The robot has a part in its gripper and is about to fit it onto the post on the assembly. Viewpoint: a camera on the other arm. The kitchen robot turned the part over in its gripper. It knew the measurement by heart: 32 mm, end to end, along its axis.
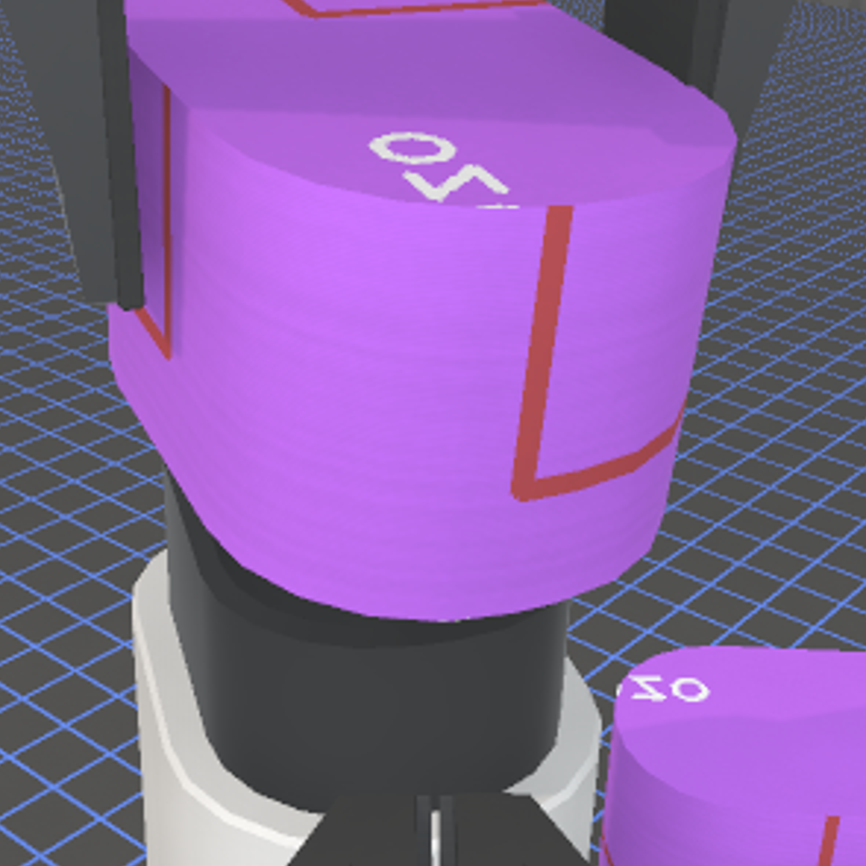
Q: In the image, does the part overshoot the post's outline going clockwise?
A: No.
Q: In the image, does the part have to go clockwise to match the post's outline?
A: Yes.
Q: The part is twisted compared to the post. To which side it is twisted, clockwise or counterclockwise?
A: Counterclockwise
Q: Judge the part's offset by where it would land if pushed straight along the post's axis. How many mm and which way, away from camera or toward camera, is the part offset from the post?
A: 8.3 mm toward the camera.
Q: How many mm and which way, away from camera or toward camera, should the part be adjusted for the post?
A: 8.3 mm away from the camera.
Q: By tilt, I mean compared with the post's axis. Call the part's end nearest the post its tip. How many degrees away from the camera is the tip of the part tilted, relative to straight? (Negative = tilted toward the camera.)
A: 5°
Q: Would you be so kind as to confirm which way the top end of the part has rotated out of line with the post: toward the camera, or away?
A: Toward
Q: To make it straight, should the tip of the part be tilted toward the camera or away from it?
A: The tip should be tilted 5° toward the camera.
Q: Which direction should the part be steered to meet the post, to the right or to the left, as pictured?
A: It should be steered to the left.
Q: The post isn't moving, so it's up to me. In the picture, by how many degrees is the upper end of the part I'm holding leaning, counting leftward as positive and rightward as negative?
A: -3°
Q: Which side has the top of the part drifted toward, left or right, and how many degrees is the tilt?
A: Right, 3°
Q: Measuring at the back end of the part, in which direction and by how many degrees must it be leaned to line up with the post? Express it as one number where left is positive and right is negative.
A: +3°
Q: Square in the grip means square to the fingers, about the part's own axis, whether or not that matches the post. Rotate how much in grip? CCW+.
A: -10°
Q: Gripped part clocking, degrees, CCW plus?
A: +10°
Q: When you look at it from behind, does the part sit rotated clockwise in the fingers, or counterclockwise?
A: counterclockwise
